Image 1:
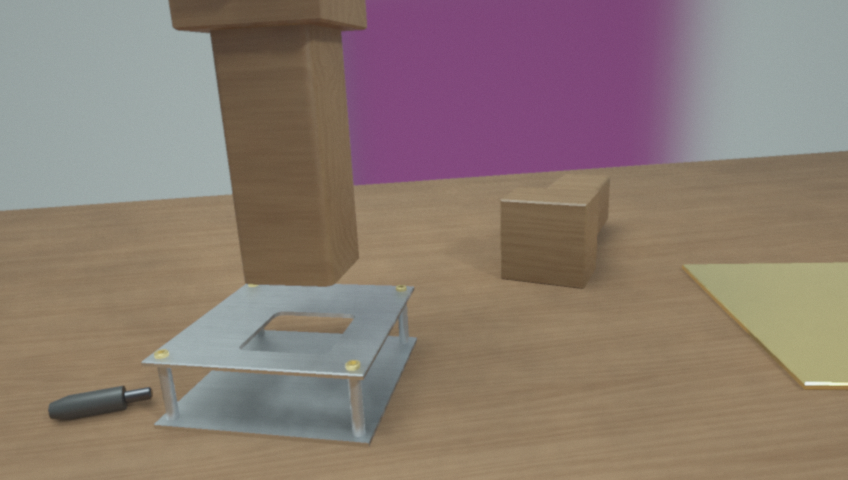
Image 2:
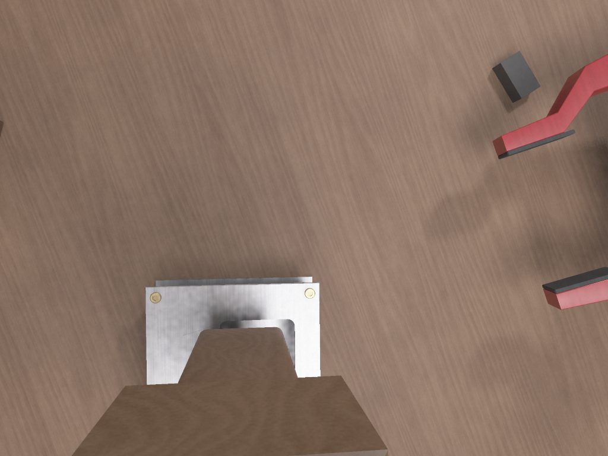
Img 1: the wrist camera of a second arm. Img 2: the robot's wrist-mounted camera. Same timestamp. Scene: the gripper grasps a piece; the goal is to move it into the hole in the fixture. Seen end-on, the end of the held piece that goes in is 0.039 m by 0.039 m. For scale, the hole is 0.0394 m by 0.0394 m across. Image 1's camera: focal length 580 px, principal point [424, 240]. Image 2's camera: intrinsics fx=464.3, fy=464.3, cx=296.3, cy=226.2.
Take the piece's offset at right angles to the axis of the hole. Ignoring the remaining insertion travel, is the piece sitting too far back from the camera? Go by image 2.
No.
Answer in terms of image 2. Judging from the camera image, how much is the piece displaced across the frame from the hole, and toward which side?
8.0 mm toward the left
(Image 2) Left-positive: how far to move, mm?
-8.0 mm
